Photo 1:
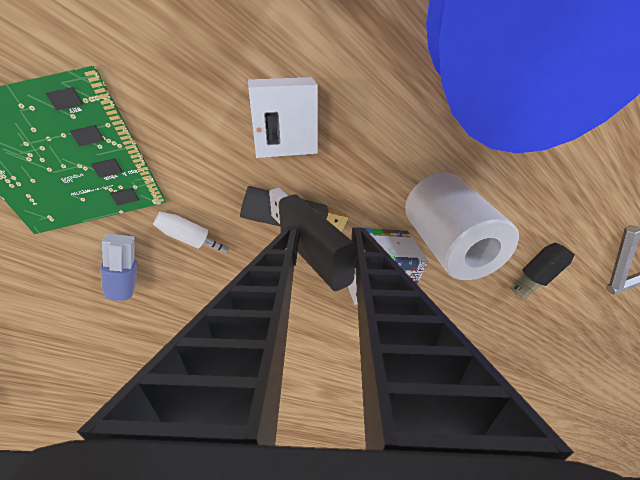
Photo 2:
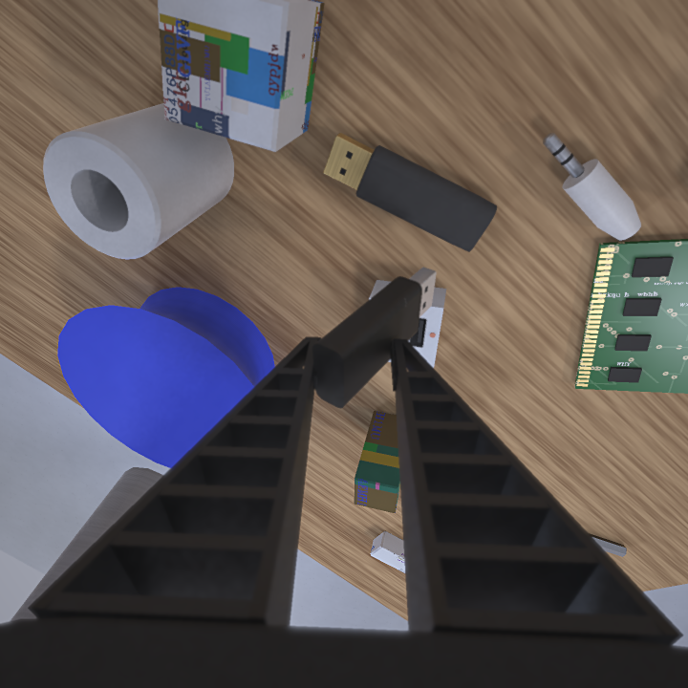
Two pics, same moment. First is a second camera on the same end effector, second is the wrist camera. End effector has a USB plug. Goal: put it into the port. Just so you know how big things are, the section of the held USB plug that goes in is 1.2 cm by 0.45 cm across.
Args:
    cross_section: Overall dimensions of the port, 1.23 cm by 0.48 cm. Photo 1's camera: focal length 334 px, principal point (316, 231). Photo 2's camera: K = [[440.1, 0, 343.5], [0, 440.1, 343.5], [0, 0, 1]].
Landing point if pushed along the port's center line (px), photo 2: (431, 267)
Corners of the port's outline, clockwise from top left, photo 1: (264, 113), (277, 112), (279, 143), (267, 144)
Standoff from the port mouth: 12.2 mm
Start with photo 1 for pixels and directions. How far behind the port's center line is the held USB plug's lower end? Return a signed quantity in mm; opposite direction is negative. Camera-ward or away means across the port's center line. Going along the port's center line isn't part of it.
25.4
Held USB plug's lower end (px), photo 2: (427, 286)
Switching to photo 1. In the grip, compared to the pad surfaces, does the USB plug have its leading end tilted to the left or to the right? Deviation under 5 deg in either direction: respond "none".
Left
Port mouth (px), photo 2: (417, 332)
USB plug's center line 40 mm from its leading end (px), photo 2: (349, 358)
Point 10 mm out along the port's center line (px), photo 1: (274, 138)
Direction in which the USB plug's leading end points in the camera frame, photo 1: [-0.53, -0.48, 0.70]
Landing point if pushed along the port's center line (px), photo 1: (272, 187)
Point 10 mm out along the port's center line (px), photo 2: (414, 349)
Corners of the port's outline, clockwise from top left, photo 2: (412, 317), (426, 319), (422, 347), (409, 345)
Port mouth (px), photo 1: (272, 128)
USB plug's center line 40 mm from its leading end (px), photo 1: (329, 254)
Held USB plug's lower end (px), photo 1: (275, 201)
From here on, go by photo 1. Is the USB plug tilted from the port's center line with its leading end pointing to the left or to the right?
Left
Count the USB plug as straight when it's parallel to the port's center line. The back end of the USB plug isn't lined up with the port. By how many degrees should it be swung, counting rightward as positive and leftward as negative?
-21°
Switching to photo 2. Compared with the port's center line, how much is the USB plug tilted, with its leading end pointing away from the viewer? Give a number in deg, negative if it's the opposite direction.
-3
